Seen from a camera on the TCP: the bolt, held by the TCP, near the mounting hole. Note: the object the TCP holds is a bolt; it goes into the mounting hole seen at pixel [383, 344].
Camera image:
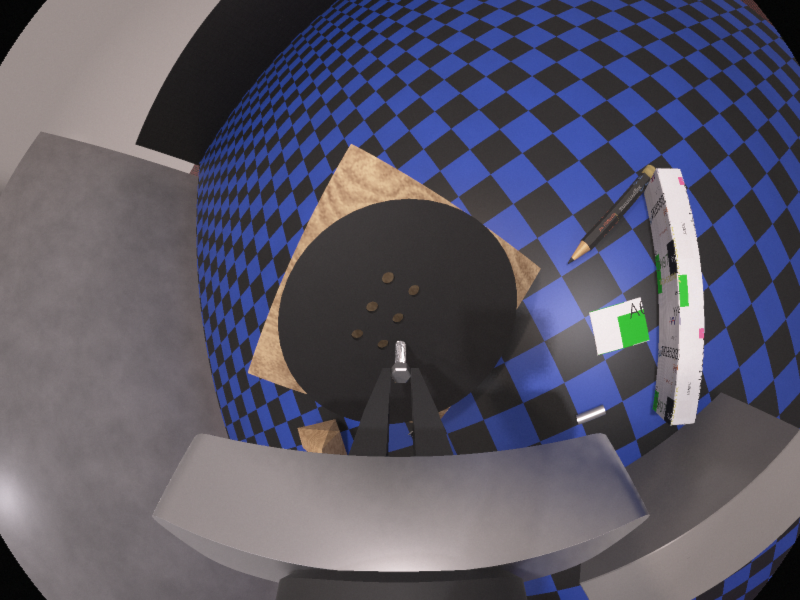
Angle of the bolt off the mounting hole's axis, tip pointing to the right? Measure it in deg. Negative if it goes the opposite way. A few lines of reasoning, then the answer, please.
Tip at [400, 344]
20 mm back along its center line: [400, 366]
If it were straight, that would be at [410, 363]
The difference has a component of 9.6 px to the left
At about 1.94 px/mm, that's 9.6 / 1.94 = 4.9 mm
Its back end leans asin(4.9 / 20) = 14° that way, so its tip points to the right
Final answer: +14

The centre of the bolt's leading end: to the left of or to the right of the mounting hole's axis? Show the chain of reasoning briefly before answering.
Tip at [400, 344], mounting hole at [383, 344]
Gap along the axis ≈ 2.8 mm
Pushed straight in, it lands at [399, 342]
Its miss has a component of 15.7 px to the right
Scale that way ≈ 1.73 px/mm
Offset = 15.7 / 1.73 = 9.1 mm
Final answer: Right
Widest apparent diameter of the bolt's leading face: 10 px
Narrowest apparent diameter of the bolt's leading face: 8 px
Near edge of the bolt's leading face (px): [398, 340]
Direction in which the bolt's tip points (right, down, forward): [0.00, -0.42, 0.91]
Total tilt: 14 degrees
